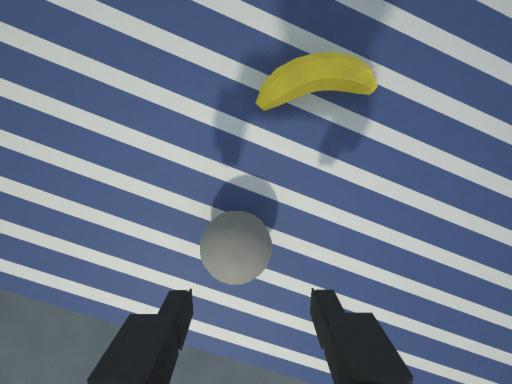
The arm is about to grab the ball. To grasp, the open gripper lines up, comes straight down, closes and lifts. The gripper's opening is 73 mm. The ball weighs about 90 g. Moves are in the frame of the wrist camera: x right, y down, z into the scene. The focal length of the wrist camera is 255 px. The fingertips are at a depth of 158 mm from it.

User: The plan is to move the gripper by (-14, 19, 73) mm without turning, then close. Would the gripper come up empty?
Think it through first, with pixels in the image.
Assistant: Open fingertips: (197, 287) and (277, 287)
Their height above the table: 46 mm
Way in: clear.
The fingers overlap it by 8 mm from their tips.
They meet a corner or a slope.
That's too steep for friction to hold.
Answer: Yes.

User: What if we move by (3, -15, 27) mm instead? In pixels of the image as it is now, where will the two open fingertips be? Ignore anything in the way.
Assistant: (206, 265) and (307, 264)

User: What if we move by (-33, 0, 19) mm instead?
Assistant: (151, 289) and (256, 288)
